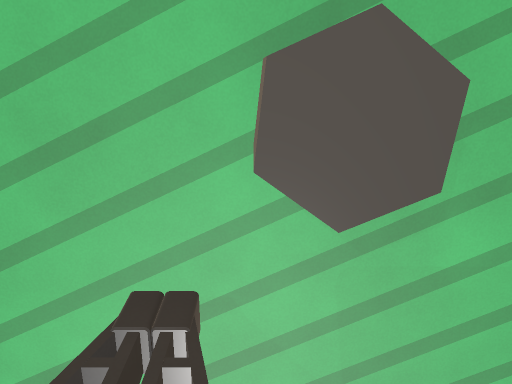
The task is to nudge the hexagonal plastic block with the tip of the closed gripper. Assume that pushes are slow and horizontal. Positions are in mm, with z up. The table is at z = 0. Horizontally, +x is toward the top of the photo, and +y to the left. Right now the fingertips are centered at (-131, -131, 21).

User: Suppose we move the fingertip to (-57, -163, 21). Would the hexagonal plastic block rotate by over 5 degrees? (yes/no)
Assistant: yes

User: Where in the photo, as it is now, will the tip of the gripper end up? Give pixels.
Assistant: (281, 40)

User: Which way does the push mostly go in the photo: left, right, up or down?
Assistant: up
